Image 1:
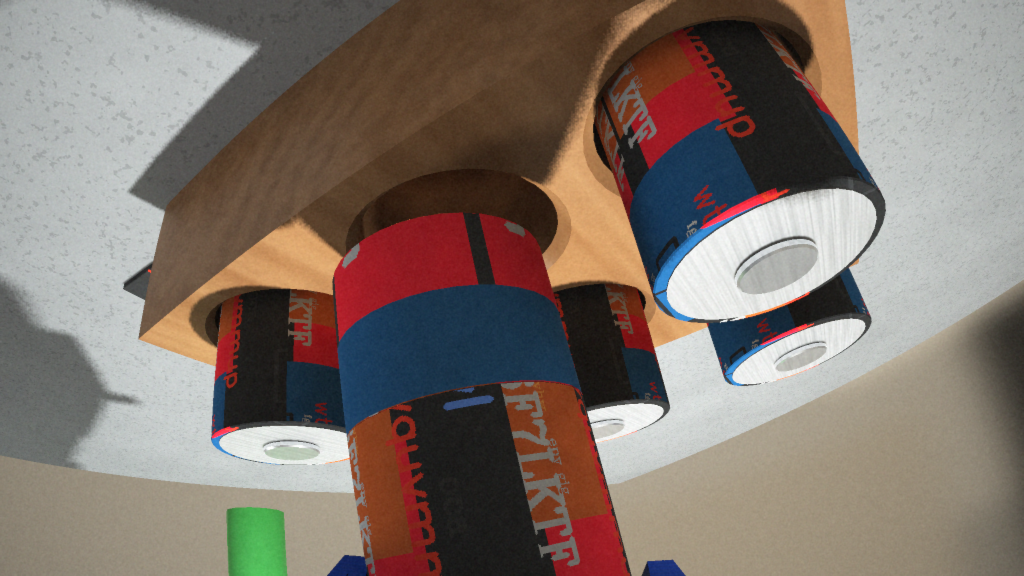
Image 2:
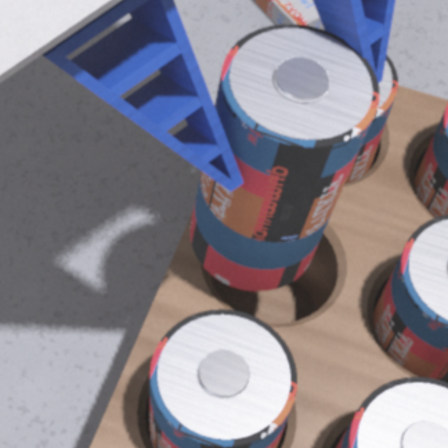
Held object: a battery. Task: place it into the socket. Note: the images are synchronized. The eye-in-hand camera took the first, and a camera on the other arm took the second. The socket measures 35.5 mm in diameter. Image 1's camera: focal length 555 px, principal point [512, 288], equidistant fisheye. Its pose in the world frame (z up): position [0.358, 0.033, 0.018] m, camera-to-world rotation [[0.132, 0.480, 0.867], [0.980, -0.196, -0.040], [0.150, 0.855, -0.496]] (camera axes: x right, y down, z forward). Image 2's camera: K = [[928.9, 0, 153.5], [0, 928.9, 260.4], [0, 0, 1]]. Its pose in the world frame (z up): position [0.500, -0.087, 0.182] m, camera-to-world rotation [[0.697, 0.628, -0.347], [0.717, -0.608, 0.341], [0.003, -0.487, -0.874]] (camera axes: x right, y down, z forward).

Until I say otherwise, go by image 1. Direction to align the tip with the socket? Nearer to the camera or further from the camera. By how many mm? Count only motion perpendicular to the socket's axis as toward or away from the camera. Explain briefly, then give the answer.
Image 1: tip at [437, 276], socket at [459, 246]
Image 2: tip at [252, 236], socket at [273, 261]
Let g be the gap along the axis, d the offset away from image 1's camera, and s the offset to the right in image 1
s ≈ -4.1 mm
In image 1 it looks 4.1 mm out along the axis: 0.82 g + 0.57 d + 0.01 s = 4.1
In image 2 it looks 4.9 mm out along the axis: 0.5 g - 0.56 d + 0.66 s = 4.9
Solving: g = 8.9 mm, d = -5.6 mm
Answer: further, 5.6 mm
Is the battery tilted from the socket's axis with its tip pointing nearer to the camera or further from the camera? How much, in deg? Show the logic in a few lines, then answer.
If it were straight, the battery would be seen about 58° from end-on
It's seen about 59° from end-on
Its tail end leans 59 - 58 = 1° further from the camera, so its tip points nearer to the camera
Answer: nearer, 1°
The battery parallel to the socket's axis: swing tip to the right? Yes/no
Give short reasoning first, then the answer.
Tip at [437, 276]
30 mm back along its center line: [474, 465]
If it were straight, that would be at [459, 466]
The difference has a component of 15.3 px to the right
At about 7.44 px/mm, that's 15.3 / 7.44 = 2.1 mm
Its tail end leans asin(2.1 / 30) = 4° that way, so its tip points to the left
Answer: yes
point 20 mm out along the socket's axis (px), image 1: [473, 352]
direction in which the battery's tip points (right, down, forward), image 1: [-0.22, -0.86, 0.47]
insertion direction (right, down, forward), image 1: [-0.15, -0.85, 0.50]
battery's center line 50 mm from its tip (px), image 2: [290, 115]
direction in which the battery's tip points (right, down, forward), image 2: [-0.07, 0.50, 0.86]
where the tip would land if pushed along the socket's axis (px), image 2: [249, 253]
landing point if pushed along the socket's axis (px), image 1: [433, 230]
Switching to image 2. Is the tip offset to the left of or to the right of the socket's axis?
left
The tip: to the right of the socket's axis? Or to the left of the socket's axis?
left
